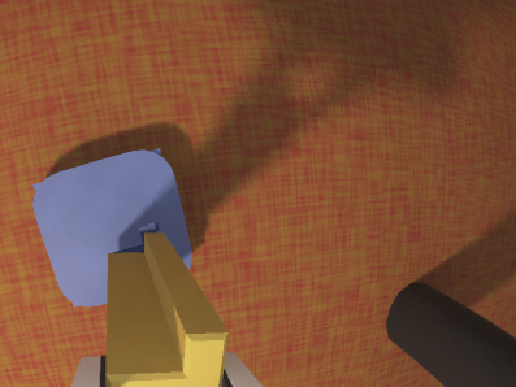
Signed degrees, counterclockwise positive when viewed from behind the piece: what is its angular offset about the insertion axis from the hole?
-14
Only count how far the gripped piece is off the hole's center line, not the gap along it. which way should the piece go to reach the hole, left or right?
right
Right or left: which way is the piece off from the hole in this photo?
It's off to the left.
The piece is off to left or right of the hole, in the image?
Left
